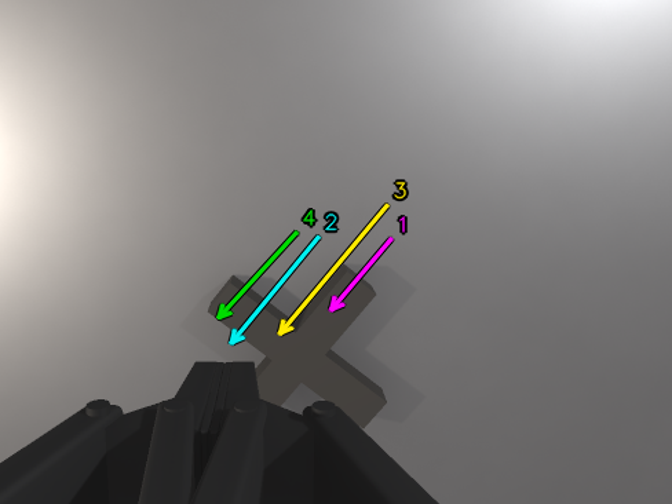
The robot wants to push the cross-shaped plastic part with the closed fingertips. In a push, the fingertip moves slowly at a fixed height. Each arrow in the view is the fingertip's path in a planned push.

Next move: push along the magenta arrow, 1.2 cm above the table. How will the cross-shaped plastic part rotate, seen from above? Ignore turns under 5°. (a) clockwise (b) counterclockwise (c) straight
c
